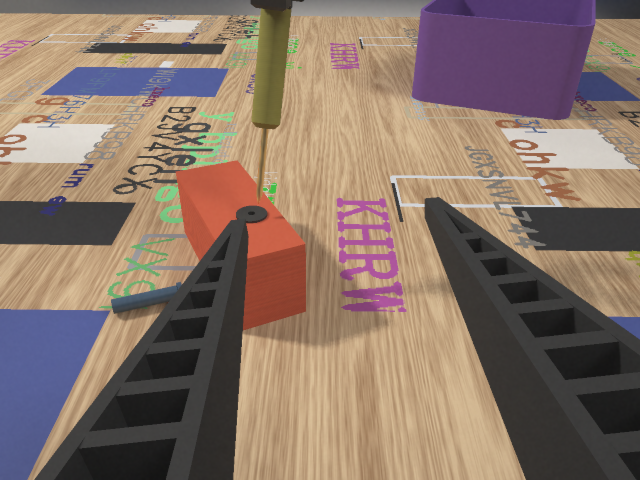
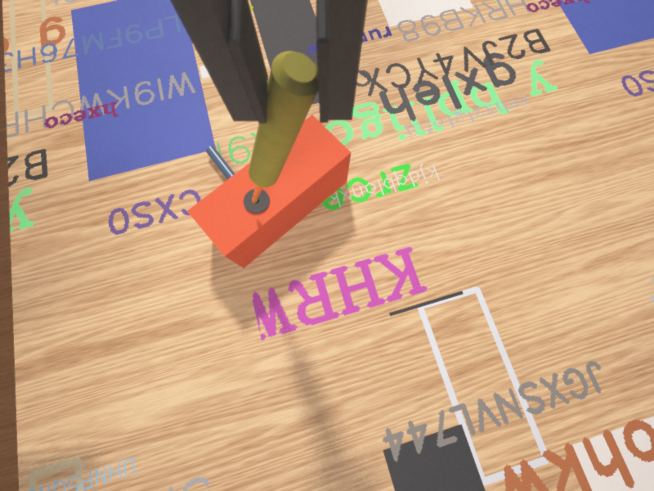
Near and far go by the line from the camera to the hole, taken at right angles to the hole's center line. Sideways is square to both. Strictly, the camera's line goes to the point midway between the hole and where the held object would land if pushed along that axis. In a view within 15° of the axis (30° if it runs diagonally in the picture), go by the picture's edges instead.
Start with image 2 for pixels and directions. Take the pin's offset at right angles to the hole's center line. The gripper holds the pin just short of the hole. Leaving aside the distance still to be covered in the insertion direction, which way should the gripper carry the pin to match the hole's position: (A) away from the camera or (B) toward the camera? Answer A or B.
A
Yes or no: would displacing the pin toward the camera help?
No
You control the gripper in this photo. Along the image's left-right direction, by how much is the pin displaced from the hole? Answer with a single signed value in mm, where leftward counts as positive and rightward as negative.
+1.8 mm
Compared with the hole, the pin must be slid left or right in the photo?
Right
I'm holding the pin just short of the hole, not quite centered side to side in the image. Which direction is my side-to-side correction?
Rightward.
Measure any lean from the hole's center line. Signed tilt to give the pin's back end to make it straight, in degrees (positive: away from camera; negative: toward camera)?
+12°
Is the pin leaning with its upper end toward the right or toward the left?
Its upper end is leaning toward the right.
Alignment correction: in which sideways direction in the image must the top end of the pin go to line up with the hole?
Left
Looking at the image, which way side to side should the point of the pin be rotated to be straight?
Right
